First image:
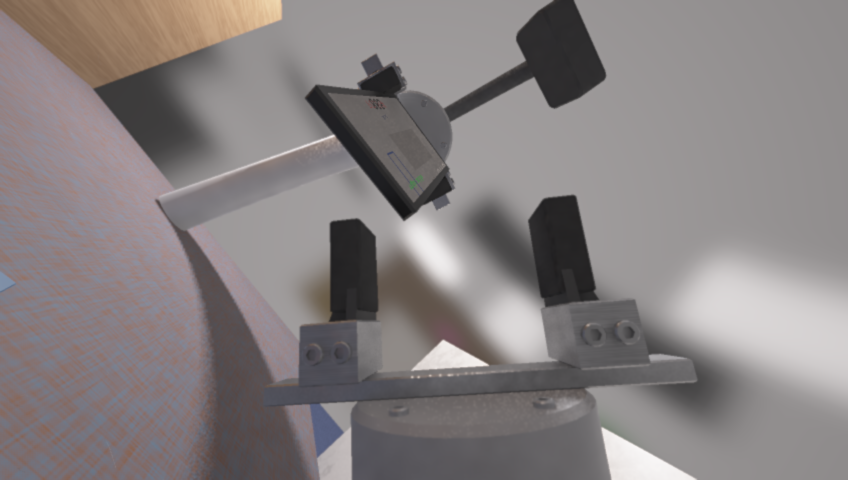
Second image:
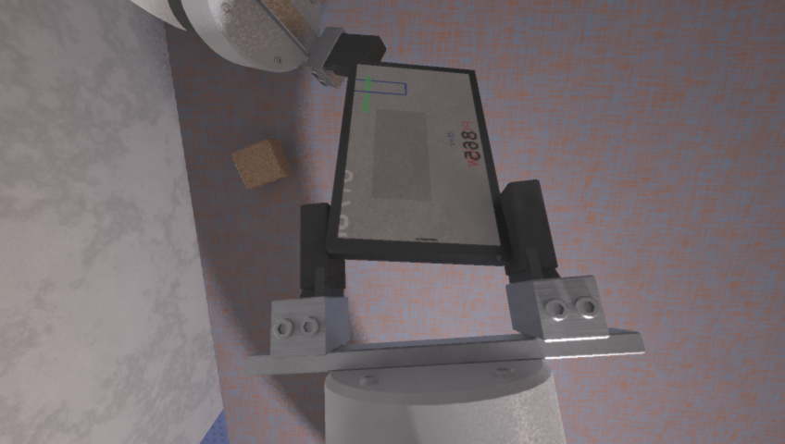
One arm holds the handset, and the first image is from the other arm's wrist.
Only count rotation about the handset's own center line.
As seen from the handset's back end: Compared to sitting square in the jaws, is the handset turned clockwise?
yes

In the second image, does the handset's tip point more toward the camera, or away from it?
away
